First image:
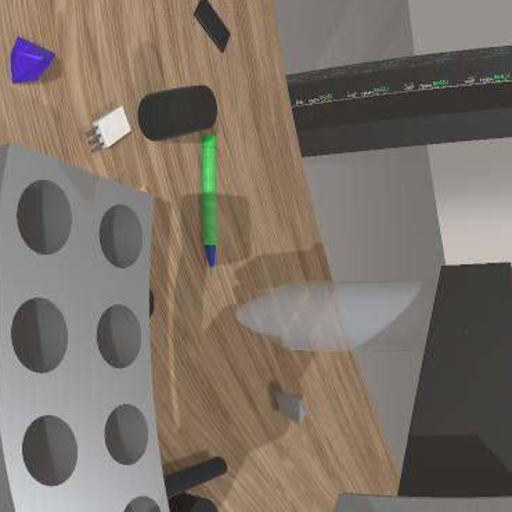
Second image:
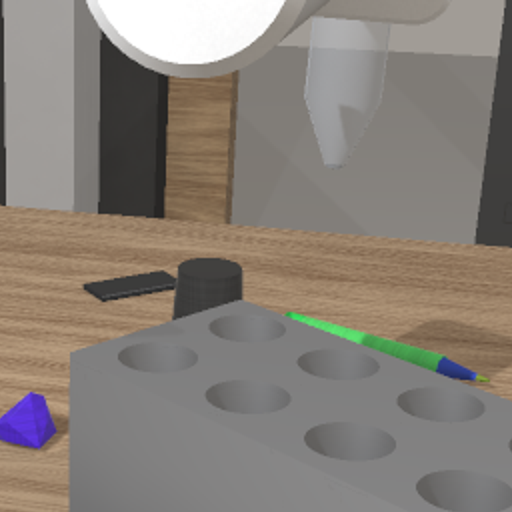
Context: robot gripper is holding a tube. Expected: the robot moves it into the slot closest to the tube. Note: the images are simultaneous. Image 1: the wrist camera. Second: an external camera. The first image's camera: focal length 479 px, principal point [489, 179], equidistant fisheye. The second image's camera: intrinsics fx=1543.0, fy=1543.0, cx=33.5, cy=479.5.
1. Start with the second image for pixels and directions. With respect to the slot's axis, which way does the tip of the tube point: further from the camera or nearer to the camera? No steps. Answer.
nearer
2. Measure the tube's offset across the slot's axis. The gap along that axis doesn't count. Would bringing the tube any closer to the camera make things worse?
No
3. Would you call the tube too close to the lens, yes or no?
No
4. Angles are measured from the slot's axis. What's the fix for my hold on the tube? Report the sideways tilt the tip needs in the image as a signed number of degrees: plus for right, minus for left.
2.1°
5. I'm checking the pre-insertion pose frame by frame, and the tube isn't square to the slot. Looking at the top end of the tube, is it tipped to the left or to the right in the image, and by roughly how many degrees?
To the right, about 2.1°
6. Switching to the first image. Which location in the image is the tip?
[240, 313]
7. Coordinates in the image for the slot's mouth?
[119, 336]
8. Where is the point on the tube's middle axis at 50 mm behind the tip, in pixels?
[365, 316]
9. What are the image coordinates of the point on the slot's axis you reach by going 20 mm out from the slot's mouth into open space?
[149, 340]
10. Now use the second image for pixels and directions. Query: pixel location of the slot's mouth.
[338, 364]
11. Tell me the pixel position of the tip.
[334, 166]
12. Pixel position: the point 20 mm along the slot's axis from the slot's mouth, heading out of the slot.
[343, 308]
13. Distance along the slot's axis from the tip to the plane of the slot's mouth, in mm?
64.7 mm
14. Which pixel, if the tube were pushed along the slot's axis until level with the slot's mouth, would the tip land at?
[319, 349]
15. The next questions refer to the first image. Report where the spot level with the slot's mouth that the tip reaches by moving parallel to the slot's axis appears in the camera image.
[127, 306]
